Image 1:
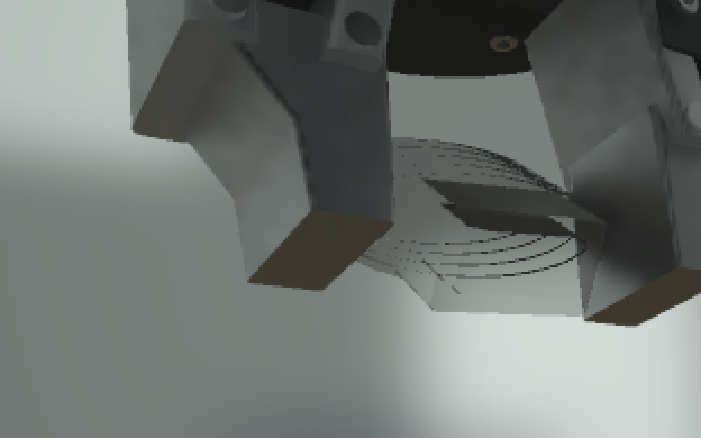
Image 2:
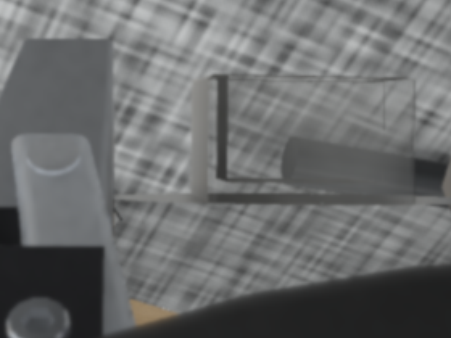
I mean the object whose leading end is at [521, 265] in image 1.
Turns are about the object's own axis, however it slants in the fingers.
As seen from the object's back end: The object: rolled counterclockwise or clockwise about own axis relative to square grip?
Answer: clockwise
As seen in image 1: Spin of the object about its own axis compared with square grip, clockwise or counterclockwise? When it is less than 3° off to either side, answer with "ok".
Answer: counterclockwise
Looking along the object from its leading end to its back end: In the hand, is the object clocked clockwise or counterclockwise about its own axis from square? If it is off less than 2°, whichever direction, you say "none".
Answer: counterclockwise
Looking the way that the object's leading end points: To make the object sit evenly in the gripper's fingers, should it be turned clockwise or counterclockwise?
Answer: counterclockwise
